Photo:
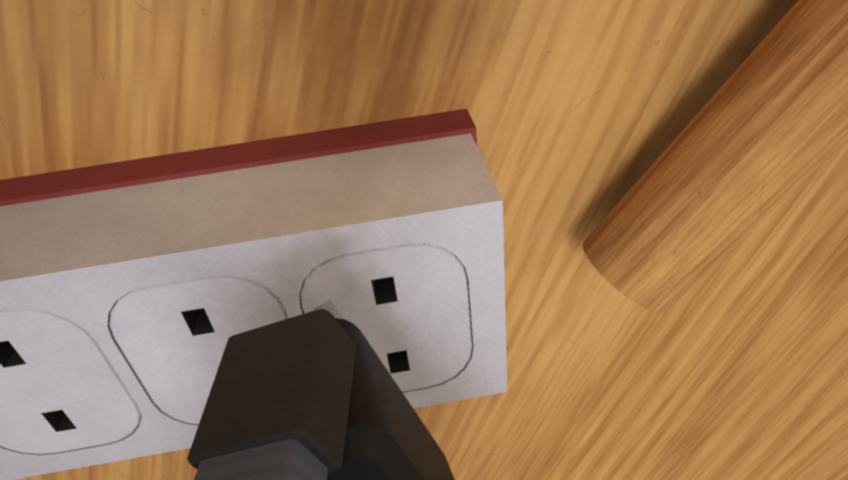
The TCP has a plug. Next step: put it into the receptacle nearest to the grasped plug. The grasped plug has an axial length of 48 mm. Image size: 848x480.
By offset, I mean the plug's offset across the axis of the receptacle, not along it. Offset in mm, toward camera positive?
-0.7 mm

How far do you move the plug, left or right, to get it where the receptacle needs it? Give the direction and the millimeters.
8.2 mm right

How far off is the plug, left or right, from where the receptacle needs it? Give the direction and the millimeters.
8.2 mm left

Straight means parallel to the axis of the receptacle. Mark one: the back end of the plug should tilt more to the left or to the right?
left

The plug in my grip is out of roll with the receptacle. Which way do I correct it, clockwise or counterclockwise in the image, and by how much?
Clockwise, by 17°.

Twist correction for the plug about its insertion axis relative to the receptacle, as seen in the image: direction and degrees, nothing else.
clockwise 17°

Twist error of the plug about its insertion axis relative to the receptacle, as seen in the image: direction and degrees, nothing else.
counterclockwise 17°

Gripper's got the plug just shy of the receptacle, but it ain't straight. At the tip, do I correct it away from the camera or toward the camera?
Toward

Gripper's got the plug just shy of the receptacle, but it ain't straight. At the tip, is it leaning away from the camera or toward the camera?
Away
